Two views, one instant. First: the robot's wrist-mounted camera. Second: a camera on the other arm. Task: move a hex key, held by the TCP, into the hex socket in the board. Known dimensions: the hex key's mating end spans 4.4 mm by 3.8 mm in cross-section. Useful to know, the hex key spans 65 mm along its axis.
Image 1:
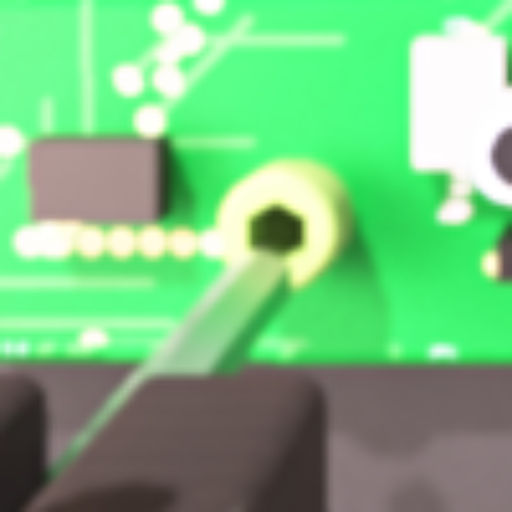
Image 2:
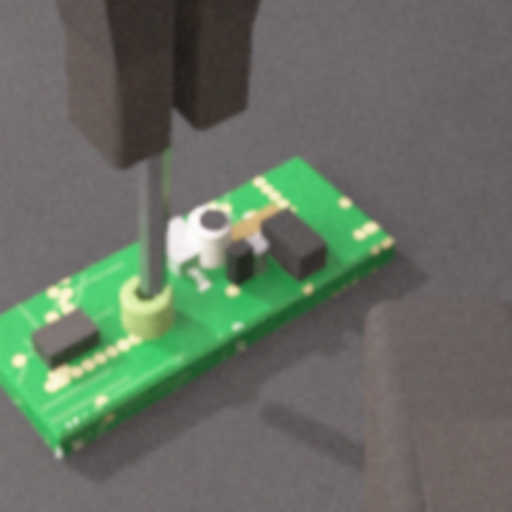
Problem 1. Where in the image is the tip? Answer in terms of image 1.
(262, 279)

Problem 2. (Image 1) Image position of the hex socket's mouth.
(276, 233)

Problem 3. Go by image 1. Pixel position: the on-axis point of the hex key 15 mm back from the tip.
(206, 349)

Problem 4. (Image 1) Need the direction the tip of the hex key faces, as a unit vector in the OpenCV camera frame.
[0.00, -0.13, 0.99]

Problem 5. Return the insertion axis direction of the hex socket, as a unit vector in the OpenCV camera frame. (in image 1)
[0.01, -0.08, 1.00]

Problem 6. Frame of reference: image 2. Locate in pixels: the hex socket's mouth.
(146, 292)

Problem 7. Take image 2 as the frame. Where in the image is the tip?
(153, 287)

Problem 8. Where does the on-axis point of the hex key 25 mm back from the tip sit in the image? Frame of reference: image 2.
(154, 170)

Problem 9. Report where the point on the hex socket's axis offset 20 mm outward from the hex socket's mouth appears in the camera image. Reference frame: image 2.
(142, 198)

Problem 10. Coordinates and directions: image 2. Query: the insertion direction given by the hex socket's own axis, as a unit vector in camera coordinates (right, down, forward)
[-0.03, 0.79, 0.61]

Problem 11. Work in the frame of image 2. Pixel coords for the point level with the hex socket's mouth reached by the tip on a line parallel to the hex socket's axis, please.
(154, 302)

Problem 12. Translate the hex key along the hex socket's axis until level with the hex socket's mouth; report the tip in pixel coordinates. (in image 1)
(273, 268)

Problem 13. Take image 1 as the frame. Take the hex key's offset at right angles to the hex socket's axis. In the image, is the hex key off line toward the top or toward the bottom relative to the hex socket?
Toward the bottom

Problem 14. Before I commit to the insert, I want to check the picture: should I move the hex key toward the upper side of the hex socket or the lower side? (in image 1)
Move it toward the upper side in the picture.

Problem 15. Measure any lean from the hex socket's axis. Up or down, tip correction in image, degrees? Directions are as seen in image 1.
Down 3°

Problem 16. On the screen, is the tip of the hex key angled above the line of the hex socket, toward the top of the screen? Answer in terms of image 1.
Yes

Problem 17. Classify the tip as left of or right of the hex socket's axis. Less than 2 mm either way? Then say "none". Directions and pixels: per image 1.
none

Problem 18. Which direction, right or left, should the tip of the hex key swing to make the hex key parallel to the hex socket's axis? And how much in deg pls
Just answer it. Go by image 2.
right, 2°

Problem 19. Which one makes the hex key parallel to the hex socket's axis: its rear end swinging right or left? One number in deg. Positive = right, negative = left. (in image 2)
-2
